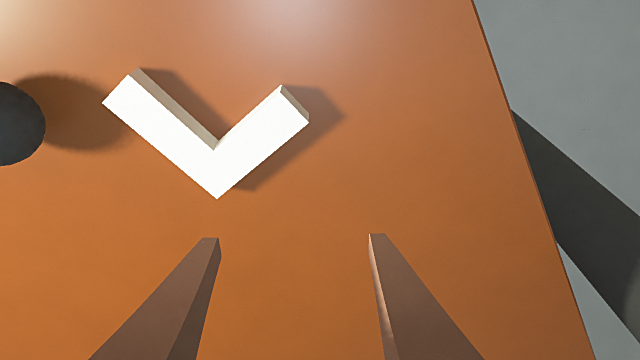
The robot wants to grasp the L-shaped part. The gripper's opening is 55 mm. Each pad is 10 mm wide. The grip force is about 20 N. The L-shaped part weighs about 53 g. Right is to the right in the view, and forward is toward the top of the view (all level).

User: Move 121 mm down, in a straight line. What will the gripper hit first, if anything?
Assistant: The L-shaped part

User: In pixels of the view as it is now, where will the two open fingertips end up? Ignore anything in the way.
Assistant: (258, 122) and (346, 120)

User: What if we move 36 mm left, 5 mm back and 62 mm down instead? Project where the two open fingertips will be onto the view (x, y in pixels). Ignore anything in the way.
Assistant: (173, 175) and (282, 172)

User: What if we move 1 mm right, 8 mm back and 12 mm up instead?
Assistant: (218, 286) and (374, 282)

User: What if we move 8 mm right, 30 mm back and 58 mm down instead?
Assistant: (263, 220) and (367, 217)

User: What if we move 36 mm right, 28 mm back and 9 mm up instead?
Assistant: (317, 316) and (459, 313)

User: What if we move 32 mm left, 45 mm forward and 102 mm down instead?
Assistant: (187, 56) and (290, 54)

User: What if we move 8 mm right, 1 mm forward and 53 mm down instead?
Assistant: (257, 173) and (371, 171)

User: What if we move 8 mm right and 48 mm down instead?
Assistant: (257, 180) and (373, 177)

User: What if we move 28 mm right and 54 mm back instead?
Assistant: (300, 342) and (426, 339)
